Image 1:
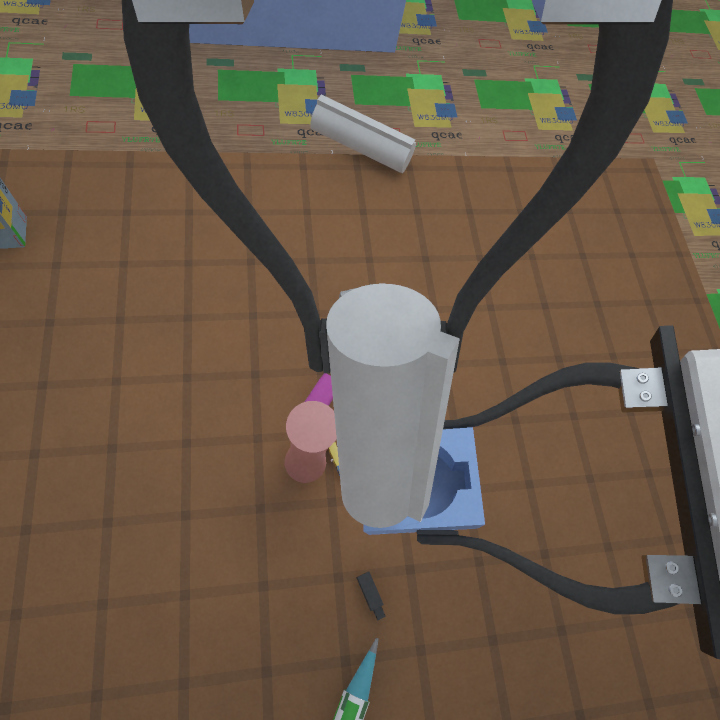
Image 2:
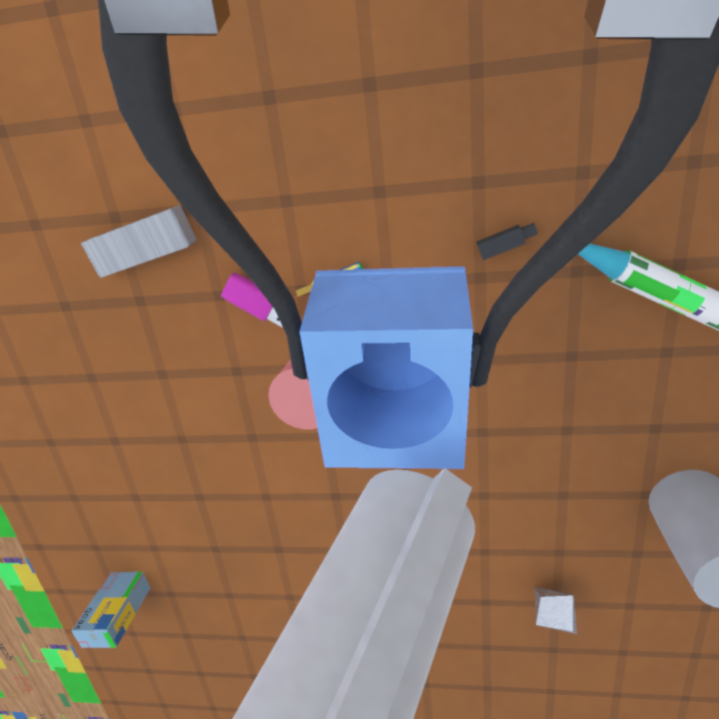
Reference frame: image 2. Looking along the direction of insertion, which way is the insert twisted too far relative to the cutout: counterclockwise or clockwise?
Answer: clockwise
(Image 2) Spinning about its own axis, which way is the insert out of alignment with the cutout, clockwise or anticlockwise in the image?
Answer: It's out clockwise.
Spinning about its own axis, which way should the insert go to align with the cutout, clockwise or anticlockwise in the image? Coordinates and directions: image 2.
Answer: It should go anticlockwise.
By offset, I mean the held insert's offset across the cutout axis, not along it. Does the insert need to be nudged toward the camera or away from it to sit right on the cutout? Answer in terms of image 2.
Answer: Toward it
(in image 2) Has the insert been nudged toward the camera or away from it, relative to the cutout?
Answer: Away from it
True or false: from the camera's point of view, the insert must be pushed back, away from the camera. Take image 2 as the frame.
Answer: False
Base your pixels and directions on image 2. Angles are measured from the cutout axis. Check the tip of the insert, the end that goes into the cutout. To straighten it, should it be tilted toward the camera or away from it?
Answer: Toward the camera
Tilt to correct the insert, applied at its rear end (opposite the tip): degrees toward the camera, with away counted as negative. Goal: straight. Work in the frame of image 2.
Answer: -5°
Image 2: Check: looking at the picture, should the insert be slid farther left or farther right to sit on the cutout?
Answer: Farther left
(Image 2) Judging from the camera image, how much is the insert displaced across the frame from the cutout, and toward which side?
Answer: 8.1 mm toward the right
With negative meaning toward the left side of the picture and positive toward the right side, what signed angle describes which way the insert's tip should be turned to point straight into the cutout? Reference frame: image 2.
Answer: -20°
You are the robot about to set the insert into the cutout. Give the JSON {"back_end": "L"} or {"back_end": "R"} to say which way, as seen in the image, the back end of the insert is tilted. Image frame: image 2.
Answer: {"back_end": "L"}
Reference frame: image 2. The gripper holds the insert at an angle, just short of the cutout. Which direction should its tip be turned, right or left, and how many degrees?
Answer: Left, 20 degrees
